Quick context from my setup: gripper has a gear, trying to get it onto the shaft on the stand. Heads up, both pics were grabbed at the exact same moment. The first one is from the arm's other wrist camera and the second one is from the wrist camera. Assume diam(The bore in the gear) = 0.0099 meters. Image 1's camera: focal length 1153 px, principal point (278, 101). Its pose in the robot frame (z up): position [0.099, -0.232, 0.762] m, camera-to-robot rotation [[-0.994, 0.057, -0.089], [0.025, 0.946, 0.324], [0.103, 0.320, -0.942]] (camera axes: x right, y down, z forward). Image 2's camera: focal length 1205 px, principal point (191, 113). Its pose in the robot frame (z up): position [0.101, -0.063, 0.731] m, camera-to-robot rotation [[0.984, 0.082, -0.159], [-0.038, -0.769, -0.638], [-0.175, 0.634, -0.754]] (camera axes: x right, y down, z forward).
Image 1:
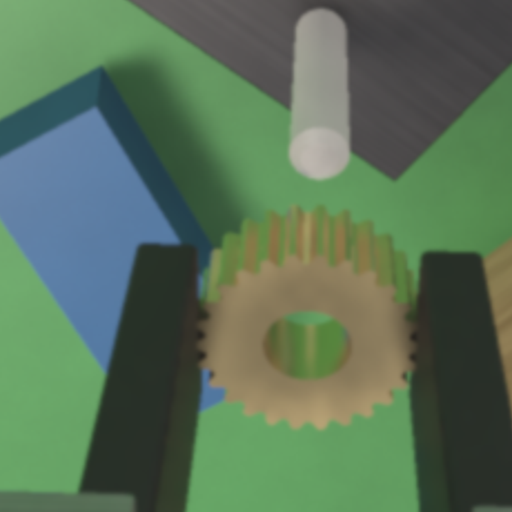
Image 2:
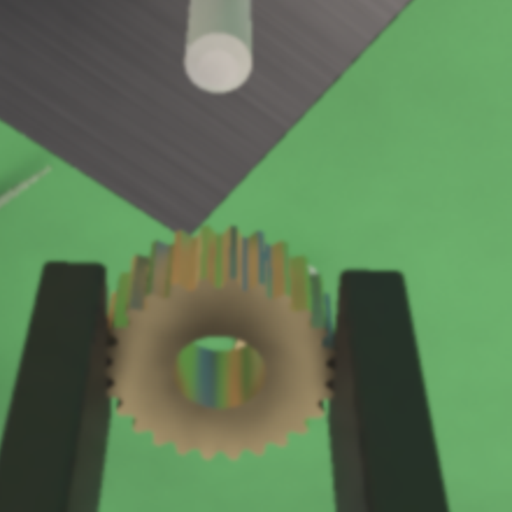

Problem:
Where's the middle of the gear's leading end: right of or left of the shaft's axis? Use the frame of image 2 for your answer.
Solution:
Right
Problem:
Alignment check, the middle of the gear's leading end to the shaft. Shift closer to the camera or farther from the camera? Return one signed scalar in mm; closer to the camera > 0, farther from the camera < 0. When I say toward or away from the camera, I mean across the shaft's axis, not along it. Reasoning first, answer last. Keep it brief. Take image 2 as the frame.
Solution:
Image 2: leading end at (220, 316), shaft at (218, 68)
Image 1: leading end at (308, 292), shaft at (319, 159)
Let g be the gap along the axis, d the offset away from image 2's camera, and s the offset to the right in image 2
s ≈ 1.3 mm
In image 2 it looks 27.8 mm out along the axis: 0.46 g + 0.89 d - 0.01 s = 27.8
In image 1 it looks 15.5 mm out along the axis: 0.53 g - 0.85 d - 0.02 s = 15.5
Solving: g = 43.4 mm, d = 8.8 mm
So: 8.8
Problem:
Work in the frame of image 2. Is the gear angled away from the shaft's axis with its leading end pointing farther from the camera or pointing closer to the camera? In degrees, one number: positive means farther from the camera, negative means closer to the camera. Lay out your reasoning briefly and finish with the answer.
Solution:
If it were straight, the gear would be seen about 39° from end-on
It's seen about 39° from end-on
Its tail end leans 39 - 39 = 0°
So: 0
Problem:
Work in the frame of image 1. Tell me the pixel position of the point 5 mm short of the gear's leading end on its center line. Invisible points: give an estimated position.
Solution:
(308, 320)
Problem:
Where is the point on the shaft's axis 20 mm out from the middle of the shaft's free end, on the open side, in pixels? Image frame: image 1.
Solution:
(318, 236)
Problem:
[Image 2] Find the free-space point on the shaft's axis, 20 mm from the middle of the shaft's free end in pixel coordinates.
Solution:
(215, 141)
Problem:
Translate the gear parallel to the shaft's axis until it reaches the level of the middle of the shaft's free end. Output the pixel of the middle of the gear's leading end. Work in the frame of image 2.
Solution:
(225, 124)
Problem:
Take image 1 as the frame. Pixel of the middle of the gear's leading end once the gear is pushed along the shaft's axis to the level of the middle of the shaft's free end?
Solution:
(312, 109)
